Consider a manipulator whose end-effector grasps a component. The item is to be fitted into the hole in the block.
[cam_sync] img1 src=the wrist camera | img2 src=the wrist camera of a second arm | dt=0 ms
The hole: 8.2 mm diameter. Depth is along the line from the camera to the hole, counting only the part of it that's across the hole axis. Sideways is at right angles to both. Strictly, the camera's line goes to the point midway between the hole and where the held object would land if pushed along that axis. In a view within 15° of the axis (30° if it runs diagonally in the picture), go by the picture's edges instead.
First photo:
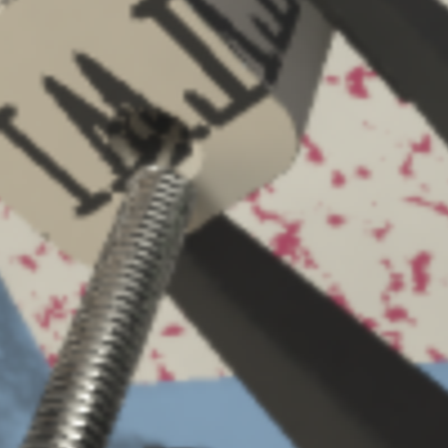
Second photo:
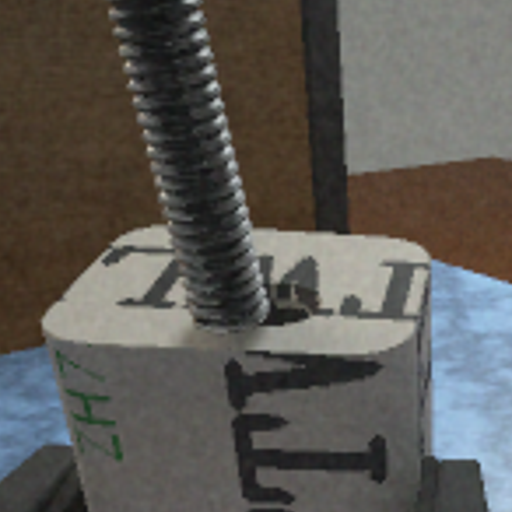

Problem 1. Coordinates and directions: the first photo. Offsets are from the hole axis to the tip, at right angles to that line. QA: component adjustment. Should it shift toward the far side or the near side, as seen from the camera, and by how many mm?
Near side, 5 mm
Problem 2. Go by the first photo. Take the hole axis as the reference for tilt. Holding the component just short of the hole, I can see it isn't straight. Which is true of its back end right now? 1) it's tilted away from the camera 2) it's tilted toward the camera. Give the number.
1
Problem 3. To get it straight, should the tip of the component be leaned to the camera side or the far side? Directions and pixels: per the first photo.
Lean it 5° to the far side.
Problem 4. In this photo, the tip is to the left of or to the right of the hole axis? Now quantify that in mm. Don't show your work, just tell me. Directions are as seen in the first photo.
right, 3 mm
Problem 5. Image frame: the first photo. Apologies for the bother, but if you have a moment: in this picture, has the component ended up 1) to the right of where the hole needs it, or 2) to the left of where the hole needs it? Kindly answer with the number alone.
1
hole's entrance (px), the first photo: [154, 147]
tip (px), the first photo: [164, 188]
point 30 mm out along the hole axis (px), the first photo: [76, 325]
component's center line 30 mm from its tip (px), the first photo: [88, 386]
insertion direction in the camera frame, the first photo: [0.07, -0.72, 0.69]
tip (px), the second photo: [231, 316]
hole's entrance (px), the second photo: [271, 303]
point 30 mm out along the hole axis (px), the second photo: [240, 14]
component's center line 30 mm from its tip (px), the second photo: [158, 18]
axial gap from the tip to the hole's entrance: 0 mm
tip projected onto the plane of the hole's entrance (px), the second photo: [232, 320]
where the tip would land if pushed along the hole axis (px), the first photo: [165, 186]
